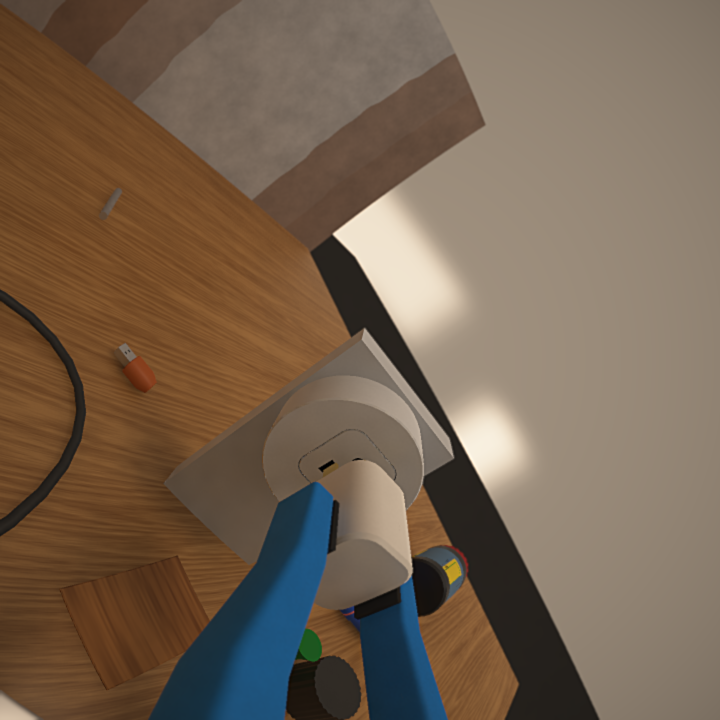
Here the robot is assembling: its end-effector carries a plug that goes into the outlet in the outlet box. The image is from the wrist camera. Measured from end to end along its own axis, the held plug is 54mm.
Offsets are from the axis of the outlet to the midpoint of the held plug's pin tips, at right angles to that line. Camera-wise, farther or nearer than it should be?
Nearer
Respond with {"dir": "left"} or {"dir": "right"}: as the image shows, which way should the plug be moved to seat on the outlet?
{"dir": "left"}
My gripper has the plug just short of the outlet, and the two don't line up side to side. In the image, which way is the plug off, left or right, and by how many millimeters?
Right, 1.8 mm
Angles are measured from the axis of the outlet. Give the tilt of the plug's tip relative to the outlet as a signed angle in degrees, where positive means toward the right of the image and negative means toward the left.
-4°
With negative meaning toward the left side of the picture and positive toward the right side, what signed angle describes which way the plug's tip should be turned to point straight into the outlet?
+4°
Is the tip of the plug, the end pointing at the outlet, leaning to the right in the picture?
No
